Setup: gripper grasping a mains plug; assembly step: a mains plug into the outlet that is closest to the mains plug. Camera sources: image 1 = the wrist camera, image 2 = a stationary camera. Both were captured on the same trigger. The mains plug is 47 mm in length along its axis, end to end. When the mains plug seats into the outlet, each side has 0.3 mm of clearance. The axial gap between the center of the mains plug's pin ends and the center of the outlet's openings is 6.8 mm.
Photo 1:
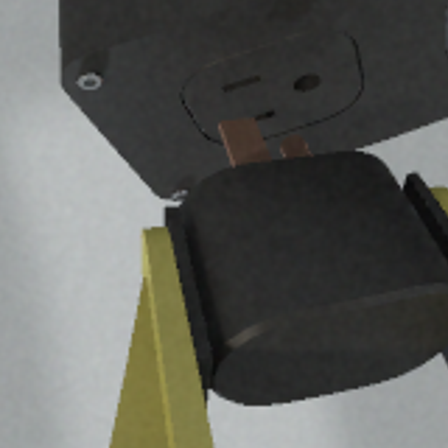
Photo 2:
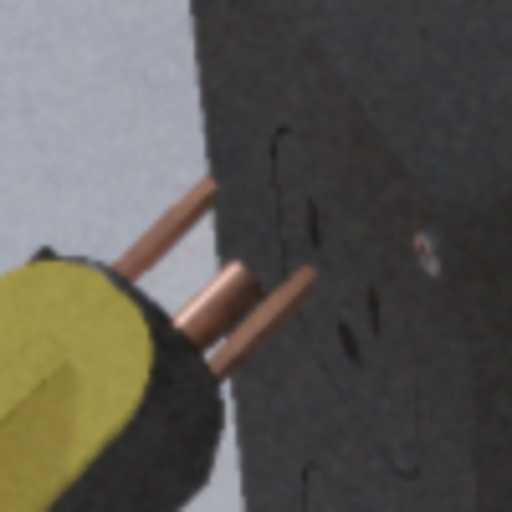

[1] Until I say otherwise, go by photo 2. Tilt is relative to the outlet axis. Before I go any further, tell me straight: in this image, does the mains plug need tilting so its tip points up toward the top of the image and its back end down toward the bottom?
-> No
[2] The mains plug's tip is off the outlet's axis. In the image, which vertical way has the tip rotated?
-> Up
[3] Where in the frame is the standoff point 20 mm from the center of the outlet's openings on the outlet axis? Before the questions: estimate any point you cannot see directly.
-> [159, 381]
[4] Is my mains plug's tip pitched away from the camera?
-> Yes.
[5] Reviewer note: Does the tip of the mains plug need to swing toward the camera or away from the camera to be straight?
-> The tip needs to swing 6.2° toward the camera.
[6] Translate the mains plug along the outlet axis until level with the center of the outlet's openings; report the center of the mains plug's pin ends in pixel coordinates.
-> [318, 229]
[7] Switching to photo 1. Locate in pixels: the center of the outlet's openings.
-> [276, 93]
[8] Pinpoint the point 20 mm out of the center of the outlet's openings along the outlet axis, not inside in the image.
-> [301, 190]
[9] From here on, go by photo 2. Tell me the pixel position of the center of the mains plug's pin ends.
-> [254, 255]
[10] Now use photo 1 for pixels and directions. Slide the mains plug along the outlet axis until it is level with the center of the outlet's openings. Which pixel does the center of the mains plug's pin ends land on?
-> [253, 116]
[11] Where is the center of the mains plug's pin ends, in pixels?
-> [261, 147]
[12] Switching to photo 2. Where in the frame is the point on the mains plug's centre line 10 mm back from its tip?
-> [183, 324]
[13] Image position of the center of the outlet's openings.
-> [346, 305]
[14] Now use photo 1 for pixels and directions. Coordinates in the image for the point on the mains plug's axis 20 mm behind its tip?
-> [292, 221]
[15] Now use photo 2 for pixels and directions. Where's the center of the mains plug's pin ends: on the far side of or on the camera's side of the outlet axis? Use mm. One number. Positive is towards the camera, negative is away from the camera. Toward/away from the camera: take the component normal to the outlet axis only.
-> +0.8
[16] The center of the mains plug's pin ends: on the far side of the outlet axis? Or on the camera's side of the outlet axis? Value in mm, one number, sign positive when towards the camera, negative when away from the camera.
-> +0.8
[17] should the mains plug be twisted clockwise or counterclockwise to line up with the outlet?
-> counterclockwise
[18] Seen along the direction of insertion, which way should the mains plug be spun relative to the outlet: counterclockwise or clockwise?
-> It should be spun counterclockwise.
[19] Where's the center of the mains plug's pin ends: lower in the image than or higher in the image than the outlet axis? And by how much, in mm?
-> 7.7 mm higher
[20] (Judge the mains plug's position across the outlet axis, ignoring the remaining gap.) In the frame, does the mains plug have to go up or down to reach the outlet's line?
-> It has to go down in the frame.
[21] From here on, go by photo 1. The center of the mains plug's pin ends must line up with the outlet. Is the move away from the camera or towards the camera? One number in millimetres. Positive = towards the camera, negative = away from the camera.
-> +5.8
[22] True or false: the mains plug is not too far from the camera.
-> False
